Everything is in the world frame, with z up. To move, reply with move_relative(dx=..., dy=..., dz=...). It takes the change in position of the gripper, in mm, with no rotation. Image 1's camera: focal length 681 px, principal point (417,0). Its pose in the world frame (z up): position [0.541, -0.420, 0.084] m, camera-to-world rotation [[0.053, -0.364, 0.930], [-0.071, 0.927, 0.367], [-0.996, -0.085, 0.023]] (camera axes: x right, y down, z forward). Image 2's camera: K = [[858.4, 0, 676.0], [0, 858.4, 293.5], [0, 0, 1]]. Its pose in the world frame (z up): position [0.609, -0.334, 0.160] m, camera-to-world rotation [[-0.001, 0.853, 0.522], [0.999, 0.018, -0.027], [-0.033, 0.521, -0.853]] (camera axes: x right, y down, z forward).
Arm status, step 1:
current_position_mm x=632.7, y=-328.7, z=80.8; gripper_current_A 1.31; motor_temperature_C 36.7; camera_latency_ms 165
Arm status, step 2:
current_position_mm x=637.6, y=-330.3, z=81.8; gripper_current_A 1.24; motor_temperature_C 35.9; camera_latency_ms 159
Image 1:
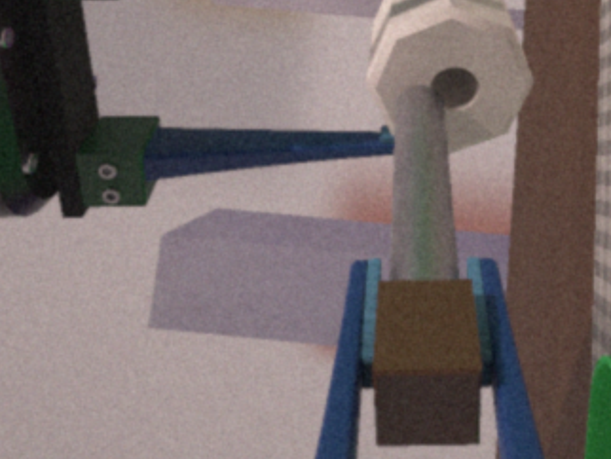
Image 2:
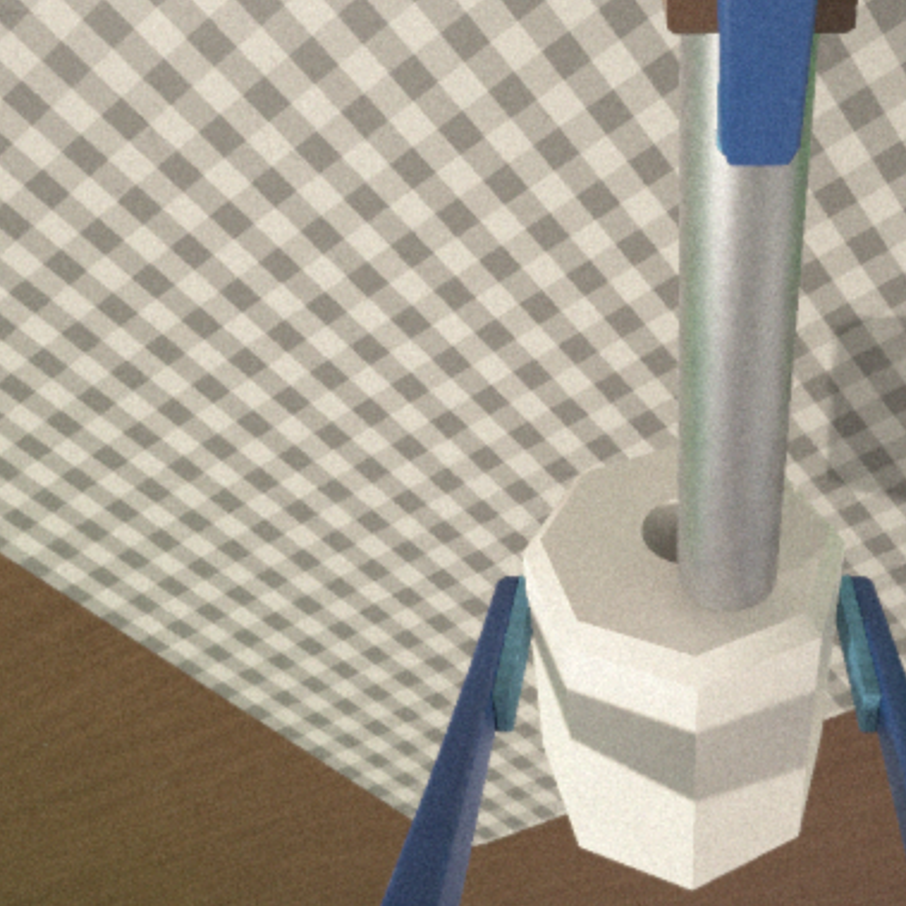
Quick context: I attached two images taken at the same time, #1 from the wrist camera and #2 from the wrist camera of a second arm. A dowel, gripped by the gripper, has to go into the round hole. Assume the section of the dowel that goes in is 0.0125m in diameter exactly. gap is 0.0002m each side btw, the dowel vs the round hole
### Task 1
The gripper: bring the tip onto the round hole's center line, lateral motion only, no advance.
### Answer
move_relative(dx=0.5, dy=-4.9, dz=-8.6)
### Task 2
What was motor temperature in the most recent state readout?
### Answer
35.9 C
